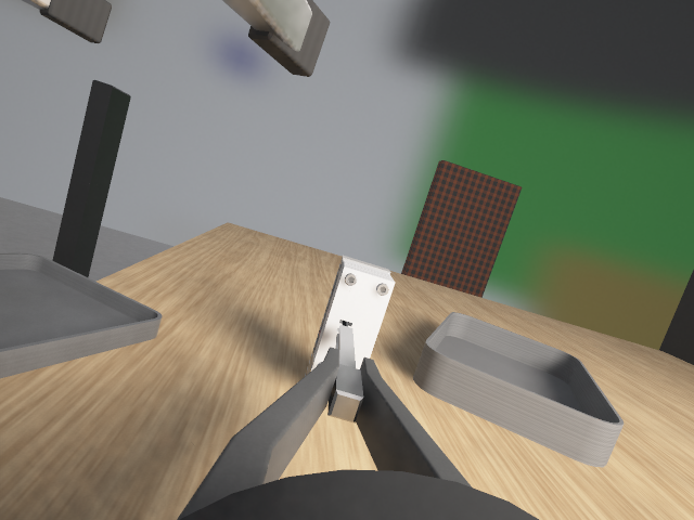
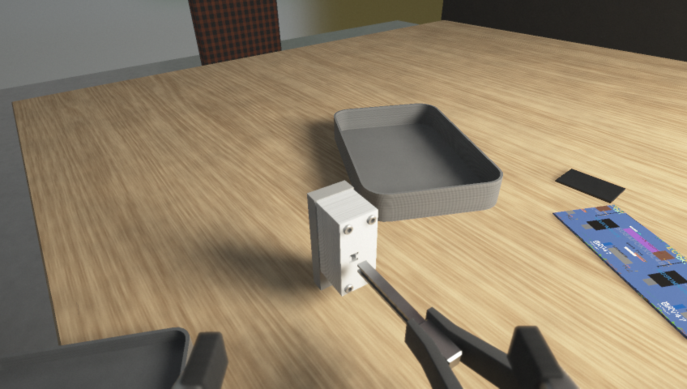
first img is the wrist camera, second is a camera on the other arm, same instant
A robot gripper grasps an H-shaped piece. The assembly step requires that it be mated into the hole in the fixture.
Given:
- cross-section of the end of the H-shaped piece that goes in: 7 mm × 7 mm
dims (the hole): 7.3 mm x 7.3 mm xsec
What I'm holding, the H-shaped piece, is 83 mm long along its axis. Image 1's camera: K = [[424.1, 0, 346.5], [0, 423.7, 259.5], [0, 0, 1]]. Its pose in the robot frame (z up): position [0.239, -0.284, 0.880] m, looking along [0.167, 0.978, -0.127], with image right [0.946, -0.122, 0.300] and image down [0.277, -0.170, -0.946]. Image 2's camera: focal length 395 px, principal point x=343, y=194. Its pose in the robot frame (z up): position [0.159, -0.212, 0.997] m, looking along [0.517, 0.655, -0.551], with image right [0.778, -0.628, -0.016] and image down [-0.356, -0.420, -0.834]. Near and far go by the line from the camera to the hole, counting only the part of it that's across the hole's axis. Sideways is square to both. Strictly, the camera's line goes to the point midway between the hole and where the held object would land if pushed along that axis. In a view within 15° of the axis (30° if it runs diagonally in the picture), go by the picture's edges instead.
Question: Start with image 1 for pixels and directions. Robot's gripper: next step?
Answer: It's lined up and straight, so guide it straight in.
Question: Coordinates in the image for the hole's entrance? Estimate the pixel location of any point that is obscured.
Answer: x=344, y=327
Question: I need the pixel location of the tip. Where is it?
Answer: x=344, y=332
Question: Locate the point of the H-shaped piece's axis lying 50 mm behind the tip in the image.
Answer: x=345, y=369
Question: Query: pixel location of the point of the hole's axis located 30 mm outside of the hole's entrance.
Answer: x=345, y=345
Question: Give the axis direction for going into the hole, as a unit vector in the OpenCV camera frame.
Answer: [-0.01, -0.14, 0.99]
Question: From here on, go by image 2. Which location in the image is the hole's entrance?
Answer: x=353, y=257
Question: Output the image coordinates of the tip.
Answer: x=361, y=265
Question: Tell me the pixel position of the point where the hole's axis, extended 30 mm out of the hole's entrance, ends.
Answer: x=380, y=285
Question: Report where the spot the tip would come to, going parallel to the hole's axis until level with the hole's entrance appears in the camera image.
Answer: x=353, y=257
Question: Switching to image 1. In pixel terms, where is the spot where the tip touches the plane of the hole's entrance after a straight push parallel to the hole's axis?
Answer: x=344, y=327
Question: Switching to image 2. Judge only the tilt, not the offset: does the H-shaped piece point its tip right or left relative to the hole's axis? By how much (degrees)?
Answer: 0°
